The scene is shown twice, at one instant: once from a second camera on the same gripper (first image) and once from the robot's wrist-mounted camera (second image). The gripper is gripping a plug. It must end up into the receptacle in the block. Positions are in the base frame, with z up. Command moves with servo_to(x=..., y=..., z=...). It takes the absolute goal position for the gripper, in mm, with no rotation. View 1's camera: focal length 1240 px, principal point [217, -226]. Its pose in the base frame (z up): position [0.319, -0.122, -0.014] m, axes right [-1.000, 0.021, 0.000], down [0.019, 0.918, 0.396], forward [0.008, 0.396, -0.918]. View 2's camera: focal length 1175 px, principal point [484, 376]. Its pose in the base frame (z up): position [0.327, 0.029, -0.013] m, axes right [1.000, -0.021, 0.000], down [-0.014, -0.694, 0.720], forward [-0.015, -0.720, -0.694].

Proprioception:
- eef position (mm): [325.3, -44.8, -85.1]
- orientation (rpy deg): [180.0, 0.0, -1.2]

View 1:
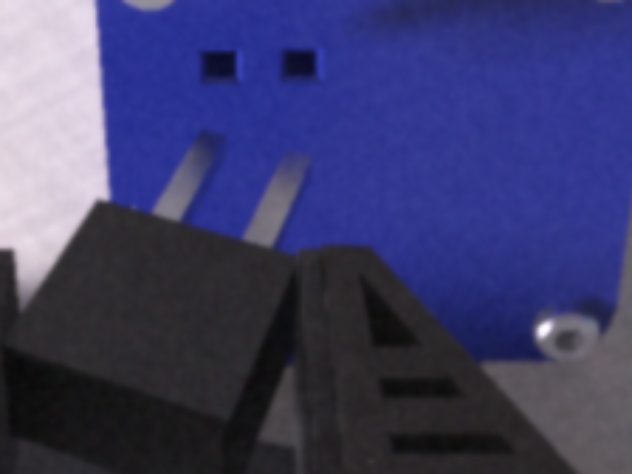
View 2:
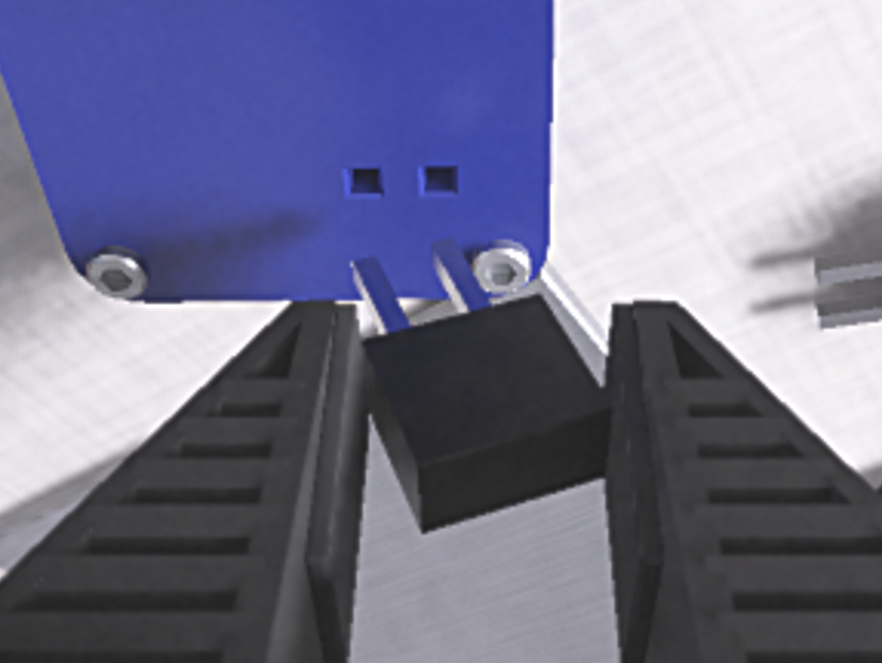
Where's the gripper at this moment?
[325.3, -44.8, -85.1]
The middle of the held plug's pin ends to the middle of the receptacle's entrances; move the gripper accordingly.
servo_to(x=324.4, y=-44.9, z=-97.6)
